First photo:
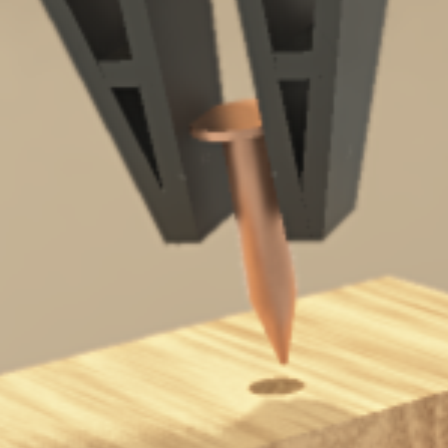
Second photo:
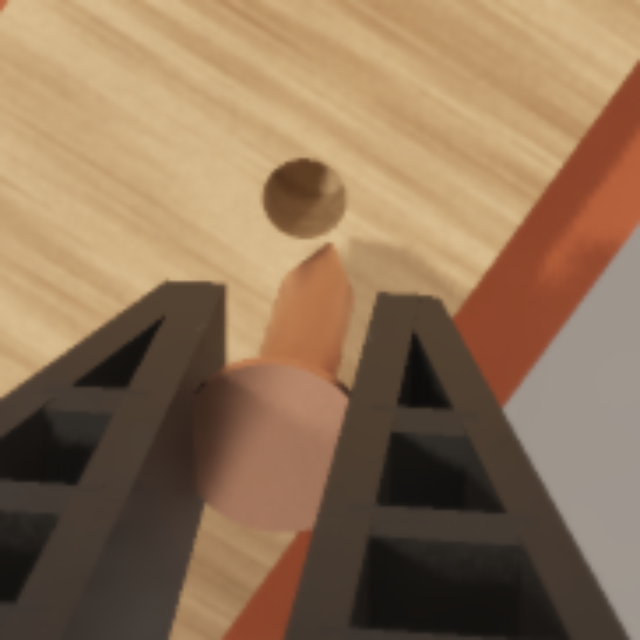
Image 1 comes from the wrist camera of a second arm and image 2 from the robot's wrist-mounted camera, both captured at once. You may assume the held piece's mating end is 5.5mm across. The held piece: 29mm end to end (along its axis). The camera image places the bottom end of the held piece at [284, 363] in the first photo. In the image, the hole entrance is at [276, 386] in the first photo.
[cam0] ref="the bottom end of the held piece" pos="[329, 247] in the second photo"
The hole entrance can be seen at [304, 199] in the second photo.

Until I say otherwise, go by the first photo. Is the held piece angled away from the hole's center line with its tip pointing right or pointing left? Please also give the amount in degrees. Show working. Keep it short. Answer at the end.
Tip at [284, 363]
20 mm back along its center line: [256, 192]
If it were straight, that would be at [274, 187]
The difference has a component of 18.4 px left
At about 9.23 px/mm, that's 18.4 / 9.23 = 2.0 mm
Its rear end leans asin(2.0 / 20) = 6° that way, so its tip points right
Final answer: 6° right

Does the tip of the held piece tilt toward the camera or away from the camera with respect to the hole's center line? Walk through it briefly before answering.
Tip at [284, 363]
20 mm back along its center line: [256, 192]
If it were straight, that would be at [274, 187]
The difference has a component of 2.8 px toward the camera
At about 2.14 px/mm, that's 2.8 / 2.14 = 1.3 mm
Its rear end leans asin(1.3 / 20) = 4° that way, so its tip points away from the camera
Final answer: away

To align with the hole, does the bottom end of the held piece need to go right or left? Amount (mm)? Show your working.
Tip at [284, 363], hole at [276, 386]
Gap along the axis ≈ 3.7 mm
Pushed straight in, it lands at [285, 394]
Its miss has a component of 9.1 px right
Scale that way ≈ 8.99 px/mm
Offset = 9.1 / 8.99 = 1.0 mm
Final answer: 1.0 mm left

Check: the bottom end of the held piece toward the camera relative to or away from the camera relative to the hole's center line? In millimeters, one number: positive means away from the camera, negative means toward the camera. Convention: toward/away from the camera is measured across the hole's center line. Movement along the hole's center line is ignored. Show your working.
The first photo: tip at [284, 363], hole at [276, 386]
The second photo: tip at [329, 247], hole at [304, 199]
Let g be the gap along the axis, d the offset away from the first photo's camera, and s the offset to the right in the first photo
s ≈ 1.0 mm
In the first photo it looks 2.5 mm out along the axis: 0.95 g + 0.31 d = 2.5
In the second photo it looks 3.2 mm out along the axis: 0.33 g - 0.8 d - 0.5 s = 3.2
Solving: g = 3.6 mm, d = -3.1 mm
Final answer: -3.1
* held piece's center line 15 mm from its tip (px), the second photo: [303, 343]
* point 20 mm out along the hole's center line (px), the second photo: [286, 297]
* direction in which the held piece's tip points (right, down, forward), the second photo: [0.09, -0.39, 0.92]
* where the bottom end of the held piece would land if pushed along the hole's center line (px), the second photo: [332, 230]

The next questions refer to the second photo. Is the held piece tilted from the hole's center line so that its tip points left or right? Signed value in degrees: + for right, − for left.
3
